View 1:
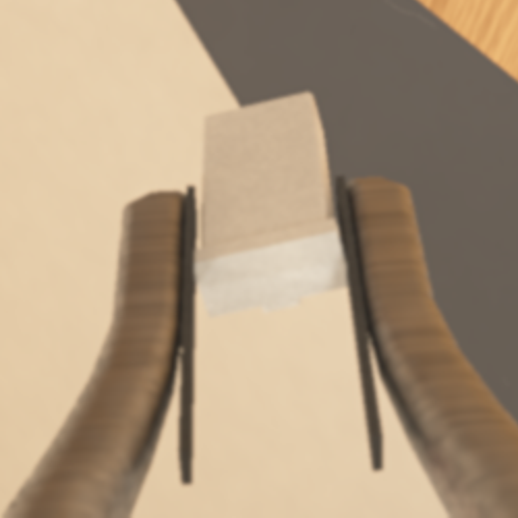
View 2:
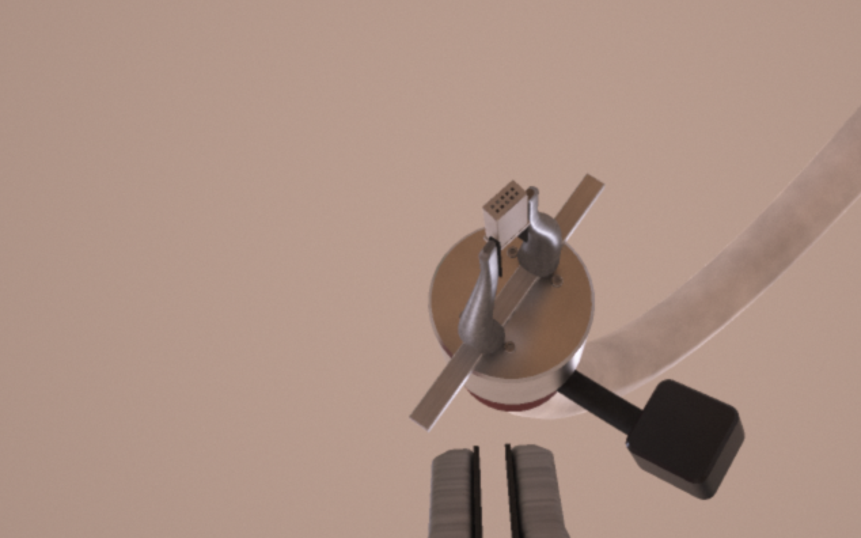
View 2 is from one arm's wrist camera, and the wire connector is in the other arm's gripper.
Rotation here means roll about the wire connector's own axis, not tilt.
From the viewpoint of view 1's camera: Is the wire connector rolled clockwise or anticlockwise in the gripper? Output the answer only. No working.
Anticlockwise
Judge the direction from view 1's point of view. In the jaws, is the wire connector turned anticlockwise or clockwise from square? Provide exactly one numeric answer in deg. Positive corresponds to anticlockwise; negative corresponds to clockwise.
+11
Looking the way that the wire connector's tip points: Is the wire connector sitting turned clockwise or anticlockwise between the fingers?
Anticlockwise
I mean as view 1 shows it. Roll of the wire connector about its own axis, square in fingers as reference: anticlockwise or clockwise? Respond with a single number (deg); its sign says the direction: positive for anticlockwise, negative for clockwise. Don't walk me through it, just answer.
+11
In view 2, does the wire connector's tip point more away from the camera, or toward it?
Toward
